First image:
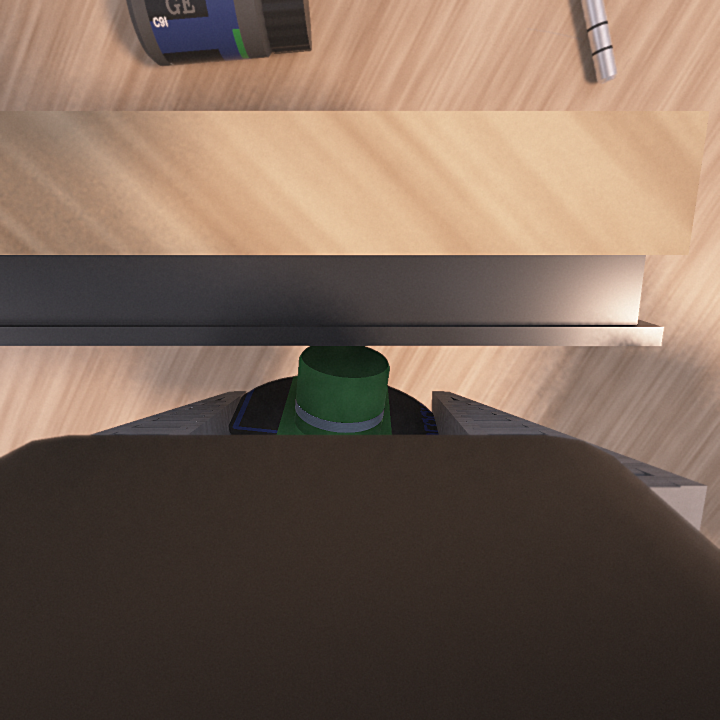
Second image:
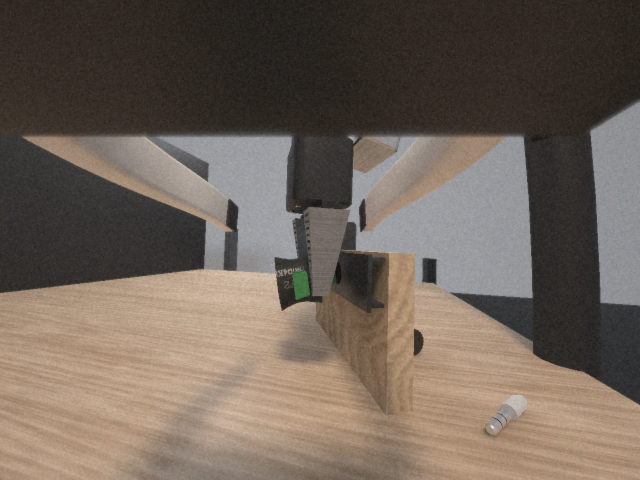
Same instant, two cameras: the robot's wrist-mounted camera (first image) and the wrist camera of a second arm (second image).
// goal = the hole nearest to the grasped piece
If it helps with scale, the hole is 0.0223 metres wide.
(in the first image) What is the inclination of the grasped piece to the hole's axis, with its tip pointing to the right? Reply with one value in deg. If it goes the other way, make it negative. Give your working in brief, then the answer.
Tip at (345, 358)
10 mm back along its center line: (340, 399)
If it were straight, that would be at (345, 403)
The difference has a component of 4.6 px to the left
At about 4.58 px/mm, that's 4.6 / 4.58 = 1.0 mm
Its rear end leans asin(1.0 / 10) = 6° that way, so its tip points to the right
=> 6

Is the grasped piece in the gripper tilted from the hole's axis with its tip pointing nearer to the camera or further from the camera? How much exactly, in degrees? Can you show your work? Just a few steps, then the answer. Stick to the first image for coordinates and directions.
Tip at (345, 358)
10 mm back along its center line: (340, 399)
If it were straight, that would be at (345, 403)
The difference has a component of 2.6 px further from the camera
At about 1.45 px/mm, that's 2.6 / 1.45 = 1.8 mm
Its rear end leans asin(1.8 / 10) = 10° that way, so its tip points nearer to the camera
=> 10° nearer
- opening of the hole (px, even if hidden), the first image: (302, 325)
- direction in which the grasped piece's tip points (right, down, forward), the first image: [0.11, -0.91, -0.40]
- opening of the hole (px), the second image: (337, 272)
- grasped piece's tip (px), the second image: (333, 274)
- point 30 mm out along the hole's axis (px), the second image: (307, 272)
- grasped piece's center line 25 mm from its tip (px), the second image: (306, 278)
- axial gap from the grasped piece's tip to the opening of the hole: 7.1 mm
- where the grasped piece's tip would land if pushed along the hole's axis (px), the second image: (340, 274)
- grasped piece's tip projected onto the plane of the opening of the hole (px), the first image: (344, 325)
